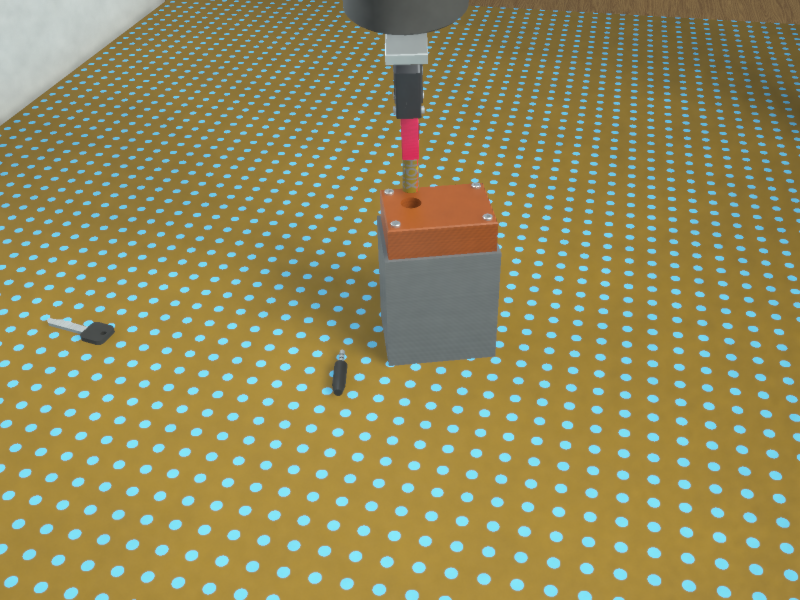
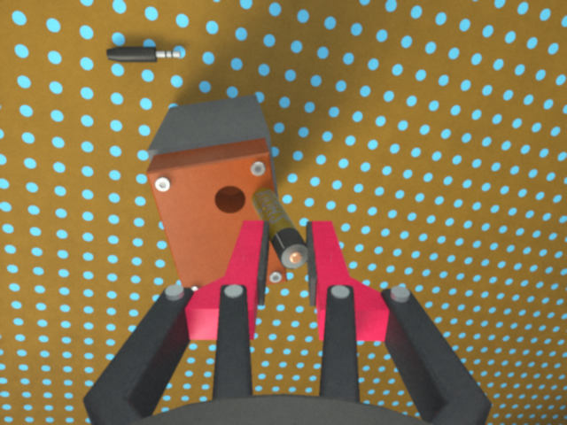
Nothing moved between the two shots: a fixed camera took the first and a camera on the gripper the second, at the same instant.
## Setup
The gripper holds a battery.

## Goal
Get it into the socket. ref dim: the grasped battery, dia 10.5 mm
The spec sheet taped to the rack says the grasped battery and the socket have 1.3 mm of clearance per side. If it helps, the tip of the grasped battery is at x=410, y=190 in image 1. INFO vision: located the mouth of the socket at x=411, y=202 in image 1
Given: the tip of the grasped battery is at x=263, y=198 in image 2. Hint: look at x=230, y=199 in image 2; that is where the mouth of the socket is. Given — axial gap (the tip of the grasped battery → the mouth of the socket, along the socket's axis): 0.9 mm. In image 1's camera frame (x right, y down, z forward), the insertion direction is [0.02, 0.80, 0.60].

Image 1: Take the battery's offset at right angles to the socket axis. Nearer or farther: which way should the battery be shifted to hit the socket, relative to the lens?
Nearer

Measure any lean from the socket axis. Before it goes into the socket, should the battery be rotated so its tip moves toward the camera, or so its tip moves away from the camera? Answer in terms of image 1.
It should be rotated so its tip moves away from the camera.

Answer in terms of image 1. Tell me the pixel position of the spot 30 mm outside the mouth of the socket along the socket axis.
x=410, y=159

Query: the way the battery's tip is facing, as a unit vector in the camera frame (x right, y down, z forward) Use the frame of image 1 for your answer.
[0.00, 0.88, 0.47]

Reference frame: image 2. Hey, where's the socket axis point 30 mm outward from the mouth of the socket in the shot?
x=231, y=237

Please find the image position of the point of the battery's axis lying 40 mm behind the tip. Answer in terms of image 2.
x=291, y=250

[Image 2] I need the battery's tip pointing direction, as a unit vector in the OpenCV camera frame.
[-0.29, -0.46, 0.84]

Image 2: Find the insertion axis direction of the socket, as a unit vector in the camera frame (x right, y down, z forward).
[-0.13, -0.47, 0.87]

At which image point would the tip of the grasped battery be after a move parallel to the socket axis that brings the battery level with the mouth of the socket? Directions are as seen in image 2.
x=262, y=197

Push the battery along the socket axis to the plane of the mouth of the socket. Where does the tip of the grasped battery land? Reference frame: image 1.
x=410, y=191

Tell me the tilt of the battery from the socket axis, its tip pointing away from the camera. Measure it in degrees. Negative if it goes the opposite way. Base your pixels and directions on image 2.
-1
